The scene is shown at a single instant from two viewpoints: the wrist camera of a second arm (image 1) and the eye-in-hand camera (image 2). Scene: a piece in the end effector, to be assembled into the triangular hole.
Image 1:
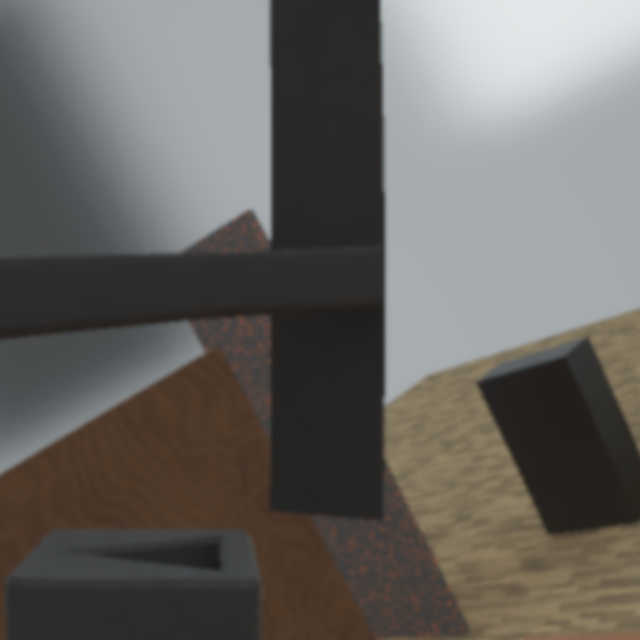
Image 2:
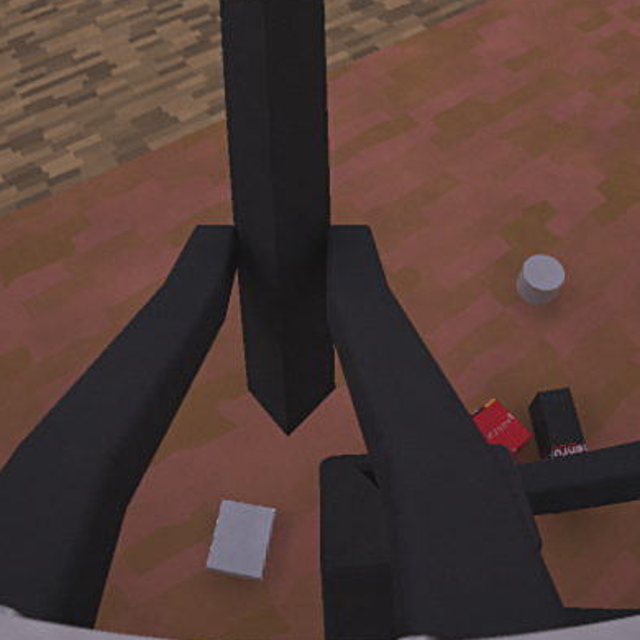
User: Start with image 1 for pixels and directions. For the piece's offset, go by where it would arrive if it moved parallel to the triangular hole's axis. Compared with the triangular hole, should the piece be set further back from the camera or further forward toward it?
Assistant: Further forward
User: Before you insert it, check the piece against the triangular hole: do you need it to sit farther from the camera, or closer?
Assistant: Closer
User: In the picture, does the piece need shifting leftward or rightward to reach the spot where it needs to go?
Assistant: It needs shifting leftward.
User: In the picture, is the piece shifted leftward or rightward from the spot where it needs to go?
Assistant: It's shifted rightward.
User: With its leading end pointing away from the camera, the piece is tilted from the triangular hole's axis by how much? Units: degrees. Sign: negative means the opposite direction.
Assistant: 0
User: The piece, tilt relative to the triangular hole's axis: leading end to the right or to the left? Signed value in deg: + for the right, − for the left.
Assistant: 0
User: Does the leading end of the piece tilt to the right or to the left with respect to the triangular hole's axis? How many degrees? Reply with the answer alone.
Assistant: 0°
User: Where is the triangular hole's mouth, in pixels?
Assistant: (169, 551)
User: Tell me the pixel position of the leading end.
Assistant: (339, 511)
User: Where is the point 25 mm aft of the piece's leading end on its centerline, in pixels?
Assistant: (341, 368)
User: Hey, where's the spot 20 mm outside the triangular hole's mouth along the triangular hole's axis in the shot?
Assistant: (168, 416)
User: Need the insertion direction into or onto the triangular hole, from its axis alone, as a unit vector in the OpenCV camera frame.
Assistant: [0.00, 1.00, 0.08]
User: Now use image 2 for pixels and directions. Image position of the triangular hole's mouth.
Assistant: (424, 487)
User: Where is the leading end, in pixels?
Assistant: (290, 404)
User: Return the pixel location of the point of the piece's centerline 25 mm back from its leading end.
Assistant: (284, 315)
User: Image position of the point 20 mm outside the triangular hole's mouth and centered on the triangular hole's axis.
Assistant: (428, 413)
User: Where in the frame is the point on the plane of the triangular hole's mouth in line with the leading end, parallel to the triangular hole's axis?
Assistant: (290, 410)
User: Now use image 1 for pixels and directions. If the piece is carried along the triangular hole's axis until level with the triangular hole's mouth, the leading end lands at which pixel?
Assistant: (339, 521)
